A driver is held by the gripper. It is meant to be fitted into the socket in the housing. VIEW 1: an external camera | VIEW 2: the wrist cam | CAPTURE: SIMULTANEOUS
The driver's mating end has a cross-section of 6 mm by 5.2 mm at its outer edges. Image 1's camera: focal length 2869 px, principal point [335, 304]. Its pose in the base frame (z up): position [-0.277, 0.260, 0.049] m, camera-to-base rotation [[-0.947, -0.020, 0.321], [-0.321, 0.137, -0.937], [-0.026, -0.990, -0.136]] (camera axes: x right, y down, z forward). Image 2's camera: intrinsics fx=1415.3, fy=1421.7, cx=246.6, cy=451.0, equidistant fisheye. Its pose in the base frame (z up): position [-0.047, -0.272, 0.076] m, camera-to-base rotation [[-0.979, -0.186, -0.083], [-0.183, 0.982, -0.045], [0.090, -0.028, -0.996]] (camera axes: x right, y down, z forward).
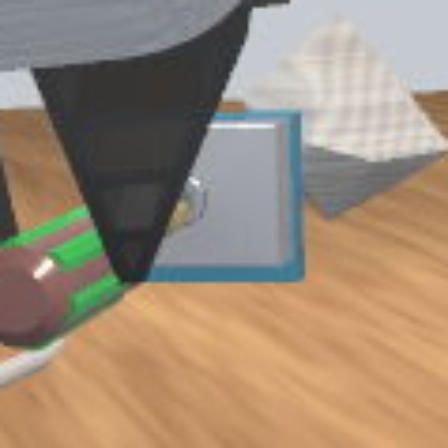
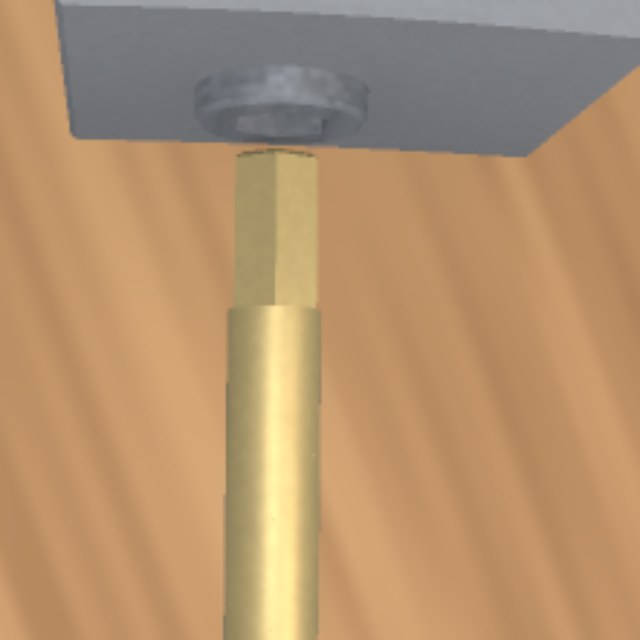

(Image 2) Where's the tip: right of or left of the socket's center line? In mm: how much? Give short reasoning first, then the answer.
Tip at [276, 157], socket at [281, 124]
Gap along the axis ≈ 1.5 mm
Pushed straight in, it lands at [276, 134]
Its miss has a component of 4.7 px left
Scale that way ≈ 15.67 px/mm
Offset = 4.7 / 15.67 = 0.3 mm
So: 0.3 mm left
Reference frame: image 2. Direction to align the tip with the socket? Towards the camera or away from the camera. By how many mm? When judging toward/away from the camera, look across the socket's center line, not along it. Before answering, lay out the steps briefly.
Image 2: tip at [276, 157], socket at [281, 124]
Image 1: tip at [178, 213], socket at [179, 201]
Let g be the gap along the axis, d the offset away from image 2's camera, and s the offset to the right in image 2
s ≈ -0.3 mm
In image 2 it looks 2.1 mm out along the axis: 0.97 g + 0.26 d = 2.1
In image 1 it looks 2.2 mm across the axis (down is positive): 0.95 d + 0.32 s = 2.2
Solving: g = 1.5 mm, d = 2.4 mm
So: 2.4 mm towards
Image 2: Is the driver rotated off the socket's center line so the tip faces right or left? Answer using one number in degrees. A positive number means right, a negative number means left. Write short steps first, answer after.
Tip at [276, 157]
20 mm back along its center line: [272, 469]
If it were straight, that would be at [272, 469]
The difference has a component of 0.5 px right
At about 15.84 px/mm, that's 0.5 / 15.84 = 0.0 mm
Its rear end leans asin(0.0 / 20) = 0° that way
So: 0
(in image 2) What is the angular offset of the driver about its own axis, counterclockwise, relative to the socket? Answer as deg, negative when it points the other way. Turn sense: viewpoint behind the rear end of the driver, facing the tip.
+5
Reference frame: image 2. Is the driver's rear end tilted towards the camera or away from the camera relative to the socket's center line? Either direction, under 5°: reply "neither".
neither
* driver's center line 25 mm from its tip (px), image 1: [152, 227]
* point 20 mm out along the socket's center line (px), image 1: [159, 211]
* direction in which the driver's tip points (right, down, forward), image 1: [0.15, -0.14, 0.98]
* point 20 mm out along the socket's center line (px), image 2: [277, 443]
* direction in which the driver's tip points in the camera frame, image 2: [0.01, -1.00, 0.03]
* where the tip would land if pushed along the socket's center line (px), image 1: [179, 212]
